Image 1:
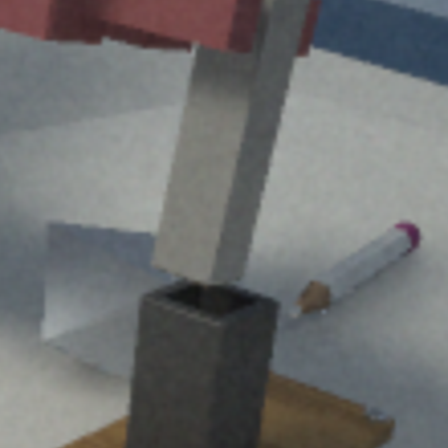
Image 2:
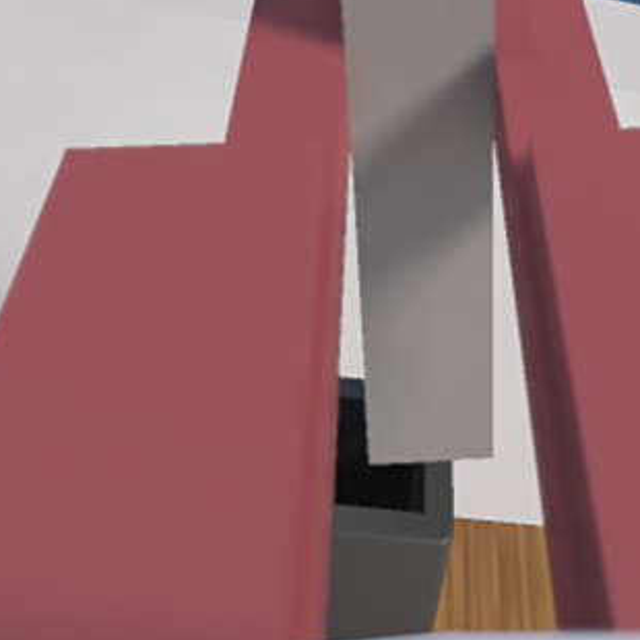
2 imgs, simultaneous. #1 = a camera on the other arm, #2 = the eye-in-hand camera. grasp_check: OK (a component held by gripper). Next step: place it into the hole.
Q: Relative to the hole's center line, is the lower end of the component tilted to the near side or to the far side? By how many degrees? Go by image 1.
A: 7° to the near side

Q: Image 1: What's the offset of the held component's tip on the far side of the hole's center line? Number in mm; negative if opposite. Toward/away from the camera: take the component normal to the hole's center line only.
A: -6.6

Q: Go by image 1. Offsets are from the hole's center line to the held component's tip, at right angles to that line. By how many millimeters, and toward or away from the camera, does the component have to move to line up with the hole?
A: 6.6 mm away from the camera.

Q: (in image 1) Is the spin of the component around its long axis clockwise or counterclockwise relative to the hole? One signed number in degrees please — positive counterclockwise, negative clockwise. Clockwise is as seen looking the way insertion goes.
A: +2

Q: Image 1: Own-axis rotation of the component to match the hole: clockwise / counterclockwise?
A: Clockwise

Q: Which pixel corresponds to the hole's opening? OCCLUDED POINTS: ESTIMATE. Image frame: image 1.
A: [211, 298]

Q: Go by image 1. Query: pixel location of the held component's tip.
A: [196, 275]

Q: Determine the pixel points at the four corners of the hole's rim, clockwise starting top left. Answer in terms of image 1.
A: [160, 296], [202, 280], [261, 300], [221, 317]

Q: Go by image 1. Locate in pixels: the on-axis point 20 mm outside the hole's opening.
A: [223, 209]

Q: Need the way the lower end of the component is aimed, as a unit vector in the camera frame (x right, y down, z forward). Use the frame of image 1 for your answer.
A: [-0.19, 0.89, 0.41]

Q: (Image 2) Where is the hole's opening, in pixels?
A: [362, 450]

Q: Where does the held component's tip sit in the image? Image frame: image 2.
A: [429, 414]

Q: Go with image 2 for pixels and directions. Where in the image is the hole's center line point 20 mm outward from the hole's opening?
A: [381, 334]

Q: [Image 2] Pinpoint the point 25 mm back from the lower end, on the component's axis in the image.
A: [425, 259]

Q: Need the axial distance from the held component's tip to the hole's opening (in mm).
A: 7.2

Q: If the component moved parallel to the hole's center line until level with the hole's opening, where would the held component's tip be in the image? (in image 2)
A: [422, 454]

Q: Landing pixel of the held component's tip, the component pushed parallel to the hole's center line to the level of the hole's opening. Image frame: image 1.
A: [192, 306]
